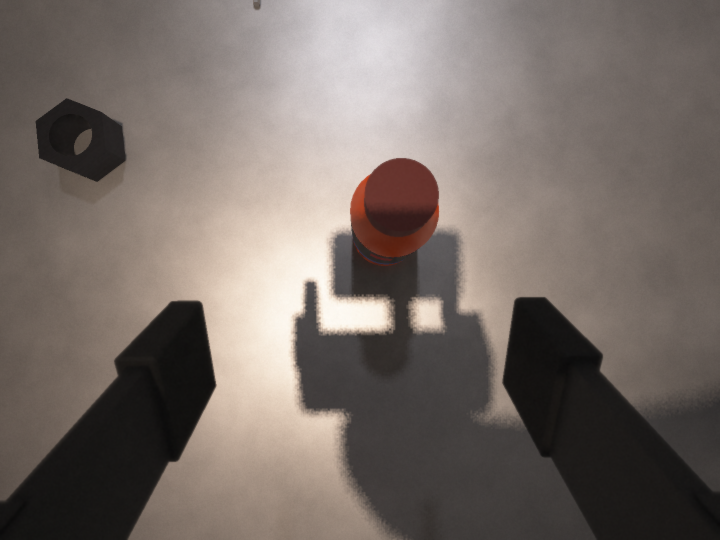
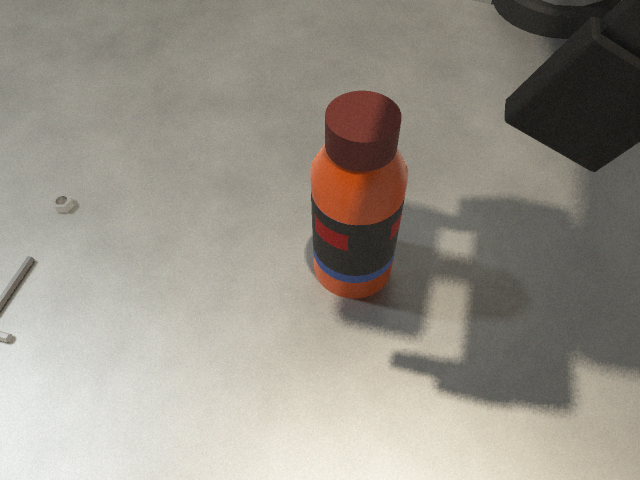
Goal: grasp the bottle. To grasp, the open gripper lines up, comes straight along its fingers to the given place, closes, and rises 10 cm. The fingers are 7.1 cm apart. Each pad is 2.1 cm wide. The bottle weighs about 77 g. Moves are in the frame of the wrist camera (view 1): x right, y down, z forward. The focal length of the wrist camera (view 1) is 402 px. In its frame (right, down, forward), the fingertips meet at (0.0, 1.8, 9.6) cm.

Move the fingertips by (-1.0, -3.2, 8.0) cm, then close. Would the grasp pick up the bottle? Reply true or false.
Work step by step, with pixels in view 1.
Open fingertips: (256, 238) and (418, 236)
Their height above the table: 7.4 cm
Way in: a finger hits the bottle at (427, 221).
Answer: false
